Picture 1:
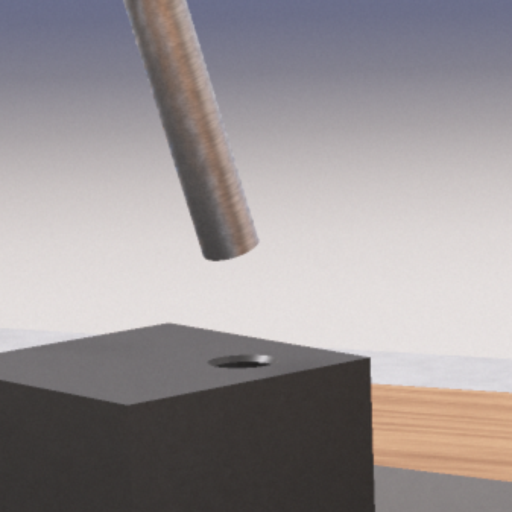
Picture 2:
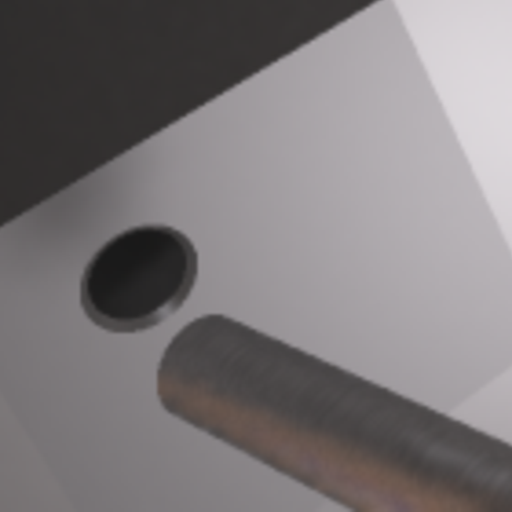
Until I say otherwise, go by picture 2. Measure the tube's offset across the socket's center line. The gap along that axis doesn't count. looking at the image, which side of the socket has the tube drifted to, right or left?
right

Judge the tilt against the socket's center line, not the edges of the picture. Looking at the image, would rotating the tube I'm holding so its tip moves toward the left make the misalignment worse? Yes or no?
Yes

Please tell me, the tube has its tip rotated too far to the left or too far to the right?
Too far to the left.

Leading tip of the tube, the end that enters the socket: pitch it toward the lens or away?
Toward the lens
